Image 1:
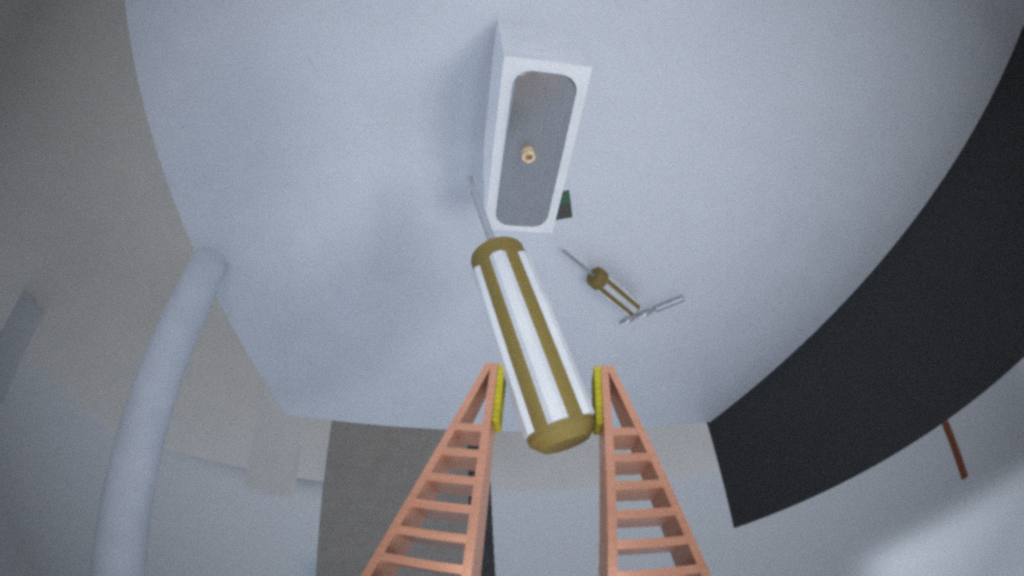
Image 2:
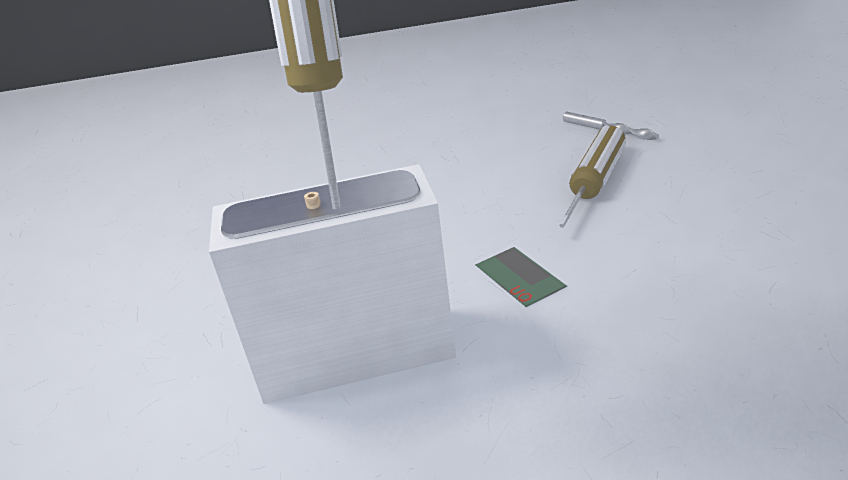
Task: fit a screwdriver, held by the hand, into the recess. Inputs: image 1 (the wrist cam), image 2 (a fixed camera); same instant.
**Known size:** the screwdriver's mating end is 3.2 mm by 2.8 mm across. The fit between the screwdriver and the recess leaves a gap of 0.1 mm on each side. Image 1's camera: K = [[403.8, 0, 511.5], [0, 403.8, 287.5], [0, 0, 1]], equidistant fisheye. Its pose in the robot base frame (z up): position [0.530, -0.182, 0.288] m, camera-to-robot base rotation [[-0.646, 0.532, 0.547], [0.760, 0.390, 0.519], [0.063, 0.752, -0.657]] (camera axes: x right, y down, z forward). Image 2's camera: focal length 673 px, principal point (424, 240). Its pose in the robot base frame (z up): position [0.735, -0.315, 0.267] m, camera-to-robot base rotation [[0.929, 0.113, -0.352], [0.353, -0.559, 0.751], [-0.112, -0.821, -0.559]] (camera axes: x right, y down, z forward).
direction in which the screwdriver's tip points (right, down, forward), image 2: [0.11, 0.93, 0.35]

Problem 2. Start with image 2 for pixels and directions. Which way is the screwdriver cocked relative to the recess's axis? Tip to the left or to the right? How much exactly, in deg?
3° left

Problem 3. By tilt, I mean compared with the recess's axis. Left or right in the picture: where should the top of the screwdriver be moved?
Left

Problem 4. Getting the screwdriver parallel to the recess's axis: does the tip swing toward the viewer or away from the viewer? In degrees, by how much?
13° away

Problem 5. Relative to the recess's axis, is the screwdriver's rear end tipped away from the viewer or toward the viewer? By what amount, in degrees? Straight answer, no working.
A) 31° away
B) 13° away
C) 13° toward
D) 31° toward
B
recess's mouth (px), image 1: (528, 157)
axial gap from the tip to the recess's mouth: 6 mm
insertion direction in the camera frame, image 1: [-0.06, -0.75, 0.66]

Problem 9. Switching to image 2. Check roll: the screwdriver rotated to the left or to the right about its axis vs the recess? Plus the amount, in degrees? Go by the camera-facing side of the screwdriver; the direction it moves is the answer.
Hard to tell from this view: somewhere between 9° left and 24° right. I'd look again from closer, or from another side.
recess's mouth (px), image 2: (311, 195)

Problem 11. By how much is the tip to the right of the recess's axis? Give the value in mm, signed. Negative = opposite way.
9

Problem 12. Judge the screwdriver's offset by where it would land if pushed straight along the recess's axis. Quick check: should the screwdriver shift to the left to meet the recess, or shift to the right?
It should shift to the left.
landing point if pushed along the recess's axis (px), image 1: (469, 170)

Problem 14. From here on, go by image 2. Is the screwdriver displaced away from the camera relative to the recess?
No

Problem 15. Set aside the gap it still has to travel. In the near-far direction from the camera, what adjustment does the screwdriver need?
Move it farther from the camera.
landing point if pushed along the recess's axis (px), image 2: (339, 222)
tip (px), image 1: (469, 178)
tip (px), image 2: (336, 208)
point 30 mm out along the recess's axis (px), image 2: (295, 130)
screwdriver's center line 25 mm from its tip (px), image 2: (326, 144)
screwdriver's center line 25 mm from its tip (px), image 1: (482, 214)
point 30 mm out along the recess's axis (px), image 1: (536, 195)

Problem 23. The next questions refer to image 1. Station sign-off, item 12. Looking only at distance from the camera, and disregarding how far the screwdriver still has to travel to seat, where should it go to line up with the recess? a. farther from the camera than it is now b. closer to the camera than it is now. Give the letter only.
b

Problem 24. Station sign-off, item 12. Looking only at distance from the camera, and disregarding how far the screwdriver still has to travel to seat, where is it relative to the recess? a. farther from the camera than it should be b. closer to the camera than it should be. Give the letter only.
a

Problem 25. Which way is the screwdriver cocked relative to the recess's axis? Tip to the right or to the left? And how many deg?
13° left
